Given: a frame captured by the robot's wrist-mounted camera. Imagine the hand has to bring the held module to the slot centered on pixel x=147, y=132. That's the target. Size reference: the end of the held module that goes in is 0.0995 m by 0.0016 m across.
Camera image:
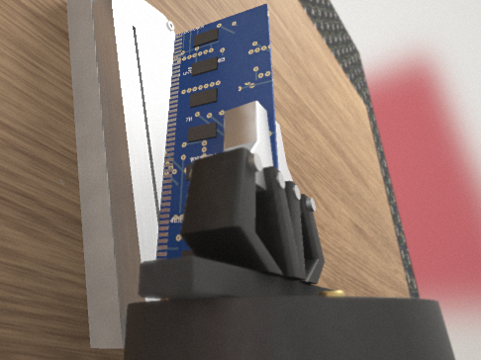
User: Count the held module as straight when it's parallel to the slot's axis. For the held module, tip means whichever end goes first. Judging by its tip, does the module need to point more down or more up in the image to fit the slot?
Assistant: down
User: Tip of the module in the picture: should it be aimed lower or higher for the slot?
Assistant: lower
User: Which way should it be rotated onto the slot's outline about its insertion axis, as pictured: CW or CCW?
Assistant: CCW
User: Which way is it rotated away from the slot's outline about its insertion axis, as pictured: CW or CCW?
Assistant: CW
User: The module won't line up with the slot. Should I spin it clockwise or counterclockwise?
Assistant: Spin it 14° counterclockwise.
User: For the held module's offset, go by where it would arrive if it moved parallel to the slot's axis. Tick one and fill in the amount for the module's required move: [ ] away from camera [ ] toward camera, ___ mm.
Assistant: Away from camera, 8.2 mm
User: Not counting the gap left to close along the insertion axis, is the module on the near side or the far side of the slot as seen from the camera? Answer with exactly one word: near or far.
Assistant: near
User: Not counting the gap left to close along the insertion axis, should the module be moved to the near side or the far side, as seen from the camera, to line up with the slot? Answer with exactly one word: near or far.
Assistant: far
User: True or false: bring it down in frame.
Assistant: False
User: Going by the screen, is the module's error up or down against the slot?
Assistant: The error is down on the screen.
